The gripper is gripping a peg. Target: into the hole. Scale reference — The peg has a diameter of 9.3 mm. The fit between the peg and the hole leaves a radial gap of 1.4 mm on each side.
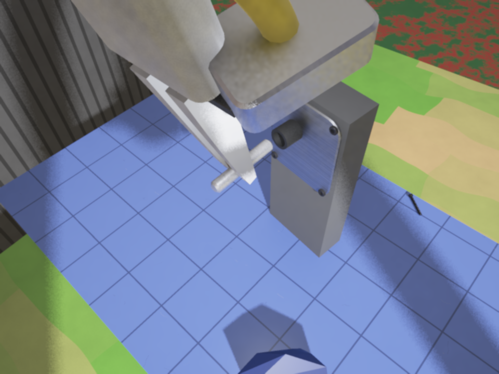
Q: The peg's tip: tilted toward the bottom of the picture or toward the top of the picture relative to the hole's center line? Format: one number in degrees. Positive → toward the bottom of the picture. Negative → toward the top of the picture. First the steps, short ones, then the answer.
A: Tip at (269, 143)
50 mm back along its center line: (220, 183)
If it were straight, that would be at (215, 178)
The difference has a component of 6.7 px toward the bottom of the picture
At about 1.48 px/mm, that's 6.7 / 1.48 = 4.5 mm
Its tail end leans asin(4.5 / 50) = 5° that way, so its tip points toward the top of the picture
=> -5
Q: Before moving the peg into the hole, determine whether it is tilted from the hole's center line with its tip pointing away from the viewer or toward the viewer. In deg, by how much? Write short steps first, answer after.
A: Tip at (269, 143)
50 mm back along its center line: (220, 183)
If it were straight, that would be at (215, 178)
The difference has a component of 1.7 px toward the viewer
At about 0.5 px/mm, that's 1.7 / 0.5 = 3.4 mm
Its tail end leans asin(3.4 / 50) = 4° that way, so its tip points away from the viewer
=> 4° away
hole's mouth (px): (279, 139)
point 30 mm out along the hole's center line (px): (247, 159)
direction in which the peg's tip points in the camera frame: [0.68, -0.58, 0.44]
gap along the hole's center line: 7.2 mm
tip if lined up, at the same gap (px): (271, 144)
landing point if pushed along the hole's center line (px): (276, 138)
